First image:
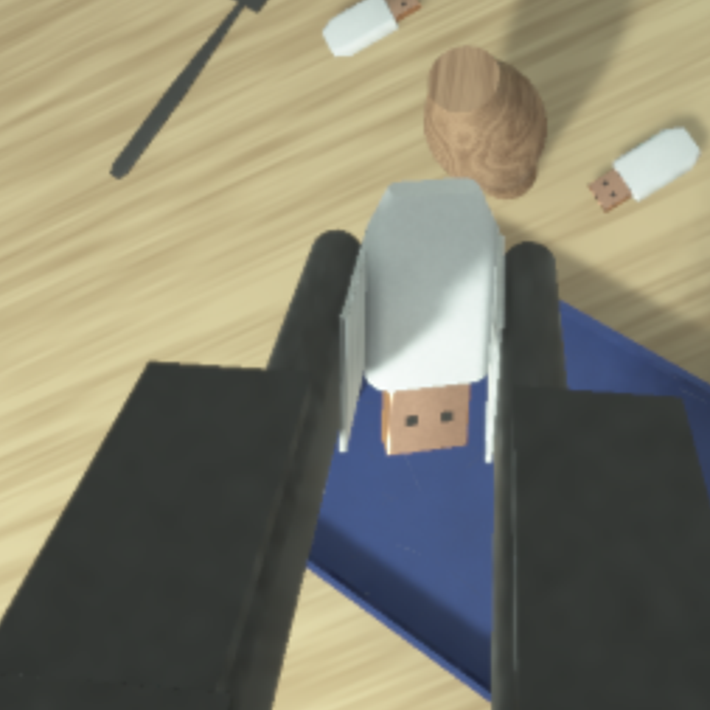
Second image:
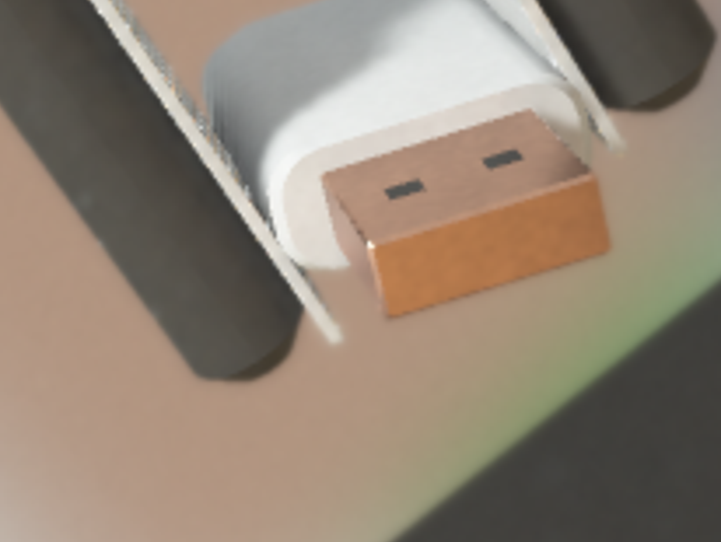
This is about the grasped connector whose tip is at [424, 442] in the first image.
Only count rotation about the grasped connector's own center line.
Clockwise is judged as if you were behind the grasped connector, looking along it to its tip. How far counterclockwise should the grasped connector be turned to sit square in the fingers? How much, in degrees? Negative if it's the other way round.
-18.5

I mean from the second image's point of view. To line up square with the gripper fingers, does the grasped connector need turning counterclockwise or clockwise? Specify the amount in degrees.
Counterclockwise, 18.5°

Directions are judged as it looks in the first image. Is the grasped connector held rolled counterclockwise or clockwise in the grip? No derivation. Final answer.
Counterclockwise
